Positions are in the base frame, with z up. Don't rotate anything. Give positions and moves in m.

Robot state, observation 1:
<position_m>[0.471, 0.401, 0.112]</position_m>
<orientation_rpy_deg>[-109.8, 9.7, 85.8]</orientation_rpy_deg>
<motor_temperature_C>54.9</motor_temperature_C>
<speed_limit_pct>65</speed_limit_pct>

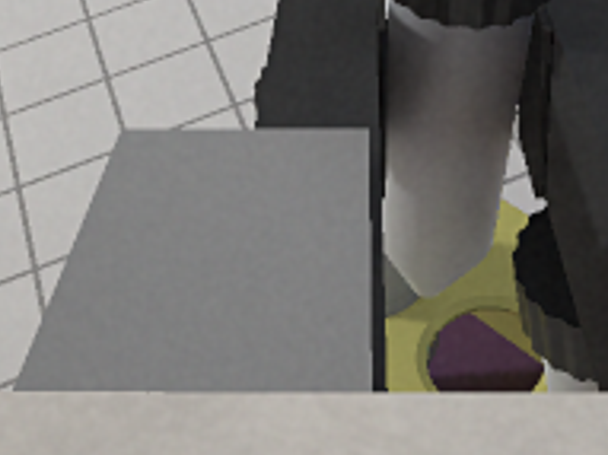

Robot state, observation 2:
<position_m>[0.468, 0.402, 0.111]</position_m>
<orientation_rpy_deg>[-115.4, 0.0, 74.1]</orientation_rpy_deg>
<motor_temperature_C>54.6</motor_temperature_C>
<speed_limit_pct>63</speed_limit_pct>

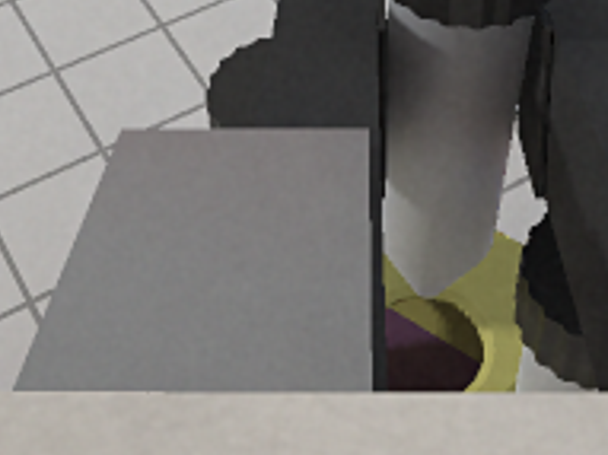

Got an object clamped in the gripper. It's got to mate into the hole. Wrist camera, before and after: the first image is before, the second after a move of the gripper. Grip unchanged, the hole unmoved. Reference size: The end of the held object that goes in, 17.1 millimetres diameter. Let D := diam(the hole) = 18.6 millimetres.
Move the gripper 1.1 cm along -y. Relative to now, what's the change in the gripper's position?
[0.000, -0.011, 0.000]

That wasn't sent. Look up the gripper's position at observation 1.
[0.471, 0.401, 0.112]

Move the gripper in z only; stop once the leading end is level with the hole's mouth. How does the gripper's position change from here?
[0.000, 0.000, -0.010]
